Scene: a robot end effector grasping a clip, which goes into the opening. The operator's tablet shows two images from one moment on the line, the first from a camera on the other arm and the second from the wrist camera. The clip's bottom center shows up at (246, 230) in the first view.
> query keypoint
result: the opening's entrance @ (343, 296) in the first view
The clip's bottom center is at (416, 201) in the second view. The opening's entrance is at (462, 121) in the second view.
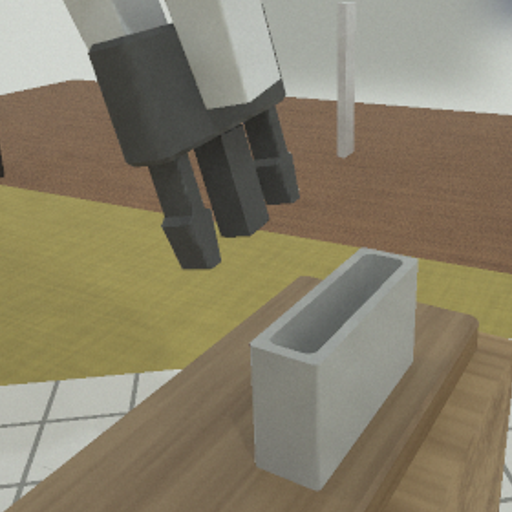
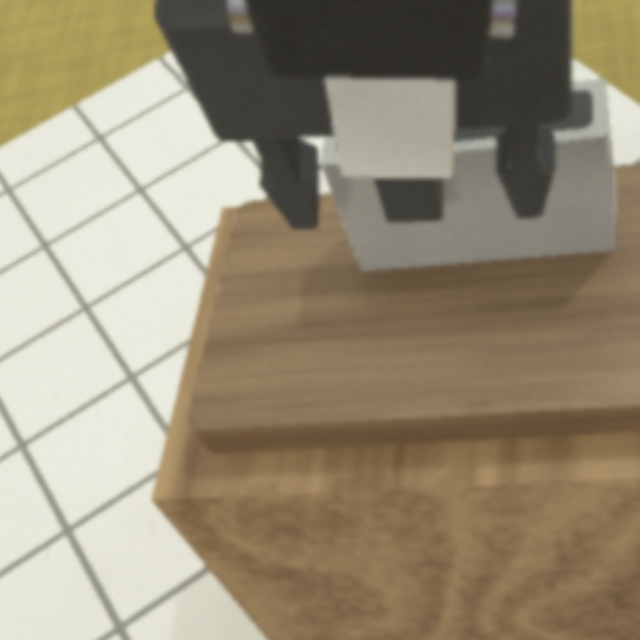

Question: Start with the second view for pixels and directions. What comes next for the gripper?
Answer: Tilt the clip's top 13° farther from the camera, pivoting on its bottom. Shift the clip 9 mm right and 21 mm farther from the camera. Then slide it straight in.
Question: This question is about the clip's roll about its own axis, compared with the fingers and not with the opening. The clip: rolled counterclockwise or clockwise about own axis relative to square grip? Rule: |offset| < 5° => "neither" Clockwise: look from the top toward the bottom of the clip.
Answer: neither
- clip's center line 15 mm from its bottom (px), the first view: (223, 155)
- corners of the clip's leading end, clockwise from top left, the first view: (180, 270), (273, 198), (301, 196), (211, 270)
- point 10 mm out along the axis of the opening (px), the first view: (344, 243)
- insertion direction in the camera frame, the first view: [0.01, 0.94, 0.34]
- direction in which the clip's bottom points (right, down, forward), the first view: [0.24, 0.92, 0.30]
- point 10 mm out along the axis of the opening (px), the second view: (448, 63)
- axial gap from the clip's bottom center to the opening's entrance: 7 mm
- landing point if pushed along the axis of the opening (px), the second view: (427, 238)
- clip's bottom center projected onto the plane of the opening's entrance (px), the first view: (247, 263)
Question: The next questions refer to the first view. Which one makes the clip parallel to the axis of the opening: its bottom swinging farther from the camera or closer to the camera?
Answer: farther
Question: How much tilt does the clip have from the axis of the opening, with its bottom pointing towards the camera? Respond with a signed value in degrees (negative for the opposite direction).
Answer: 2
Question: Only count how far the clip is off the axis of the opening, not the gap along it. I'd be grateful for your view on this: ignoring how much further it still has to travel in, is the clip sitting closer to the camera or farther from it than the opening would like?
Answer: farther
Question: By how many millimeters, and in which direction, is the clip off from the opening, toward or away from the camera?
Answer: 14 mm away from the camera
